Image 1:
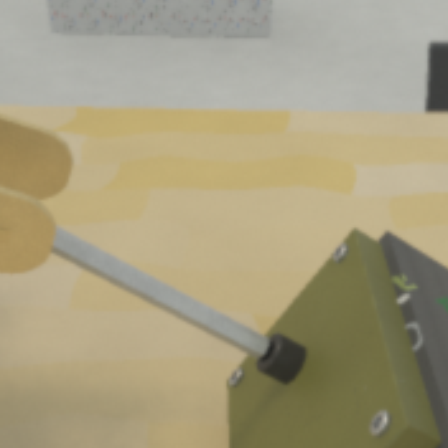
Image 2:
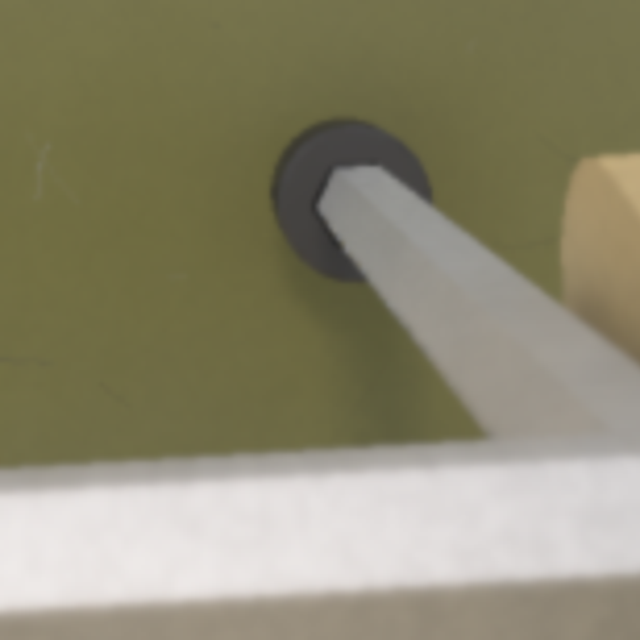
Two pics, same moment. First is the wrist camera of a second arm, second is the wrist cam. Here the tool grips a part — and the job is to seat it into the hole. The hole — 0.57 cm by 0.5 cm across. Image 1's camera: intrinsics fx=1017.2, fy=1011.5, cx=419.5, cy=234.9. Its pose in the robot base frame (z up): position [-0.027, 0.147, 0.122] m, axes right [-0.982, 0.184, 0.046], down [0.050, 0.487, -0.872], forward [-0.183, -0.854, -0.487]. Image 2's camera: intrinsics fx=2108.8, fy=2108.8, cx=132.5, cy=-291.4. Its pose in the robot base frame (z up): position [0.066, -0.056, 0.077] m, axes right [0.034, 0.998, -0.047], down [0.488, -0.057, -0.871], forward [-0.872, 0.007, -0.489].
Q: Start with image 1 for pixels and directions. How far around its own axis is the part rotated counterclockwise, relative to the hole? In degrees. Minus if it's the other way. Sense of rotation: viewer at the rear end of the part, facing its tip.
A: 0
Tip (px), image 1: (264, 349)
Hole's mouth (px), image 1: (267, 351)
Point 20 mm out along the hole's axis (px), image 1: (192, 311)
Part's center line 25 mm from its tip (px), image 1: (168, 298)
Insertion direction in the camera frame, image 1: [0.76, 0.48, 0.44]
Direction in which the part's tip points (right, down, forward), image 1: [0.76, 0.48, 0.43]
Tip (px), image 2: (359, 204)
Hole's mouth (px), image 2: (356, 204)
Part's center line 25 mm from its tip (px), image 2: (409, 255)
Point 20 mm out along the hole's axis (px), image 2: (395, 243)
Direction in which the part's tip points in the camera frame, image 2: [0.01, 0.13, 0.99]
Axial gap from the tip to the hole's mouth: 1.1 mm
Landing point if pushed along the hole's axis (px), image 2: (357, 202)
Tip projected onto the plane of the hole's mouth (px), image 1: (268, 351)
